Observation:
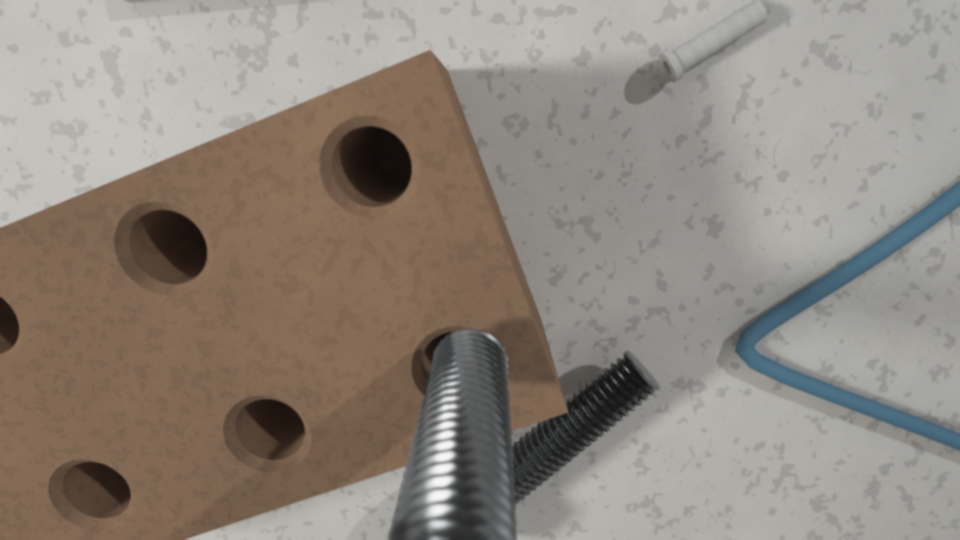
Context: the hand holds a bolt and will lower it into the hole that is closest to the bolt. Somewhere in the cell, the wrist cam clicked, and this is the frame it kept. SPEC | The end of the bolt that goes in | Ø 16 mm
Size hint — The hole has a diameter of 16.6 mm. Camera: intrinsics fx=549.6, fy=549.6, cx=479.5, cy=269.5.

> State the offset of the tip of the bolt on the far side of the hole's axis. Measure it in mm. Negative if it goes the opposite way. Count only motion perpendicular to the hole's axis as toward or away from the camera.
-5.3
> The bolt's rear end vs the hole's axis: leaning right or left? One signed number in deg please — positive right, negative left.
-1
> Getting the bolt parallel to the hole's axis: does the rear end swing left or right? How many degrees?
1° right
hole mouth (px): [456, 368]
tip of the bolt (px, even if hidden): [470, 361]
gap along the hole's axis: 6.9 mm
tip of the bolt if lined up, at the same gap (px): [455, 383]
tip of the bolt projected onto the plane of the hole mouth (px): [471, 347]
